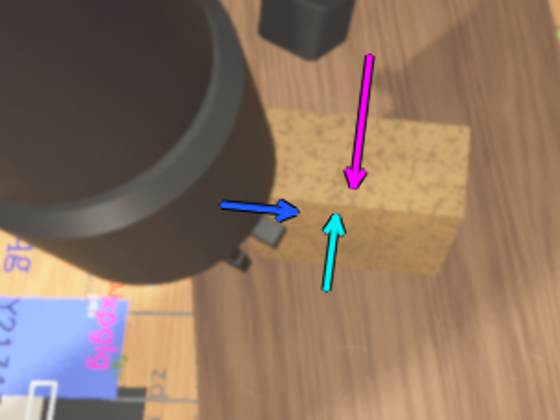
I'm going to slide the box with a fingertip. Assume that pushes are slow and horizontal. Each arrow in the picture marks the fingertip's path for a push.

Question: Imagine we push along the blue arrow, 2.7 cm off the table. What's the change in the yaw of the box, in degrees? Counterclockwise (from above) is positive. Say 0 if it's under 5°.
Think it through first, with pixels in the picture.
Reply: The push goes from [223, 204] to [294, 211].
In the picture, it goes mostly right.
The center of mass is at [349, 203]. Projected to the push's height, it's at [351, 218].
The push's line passes through the center of mass.
Pushing right, through the center of mass, slides it with almost no turn.
Answer: 0
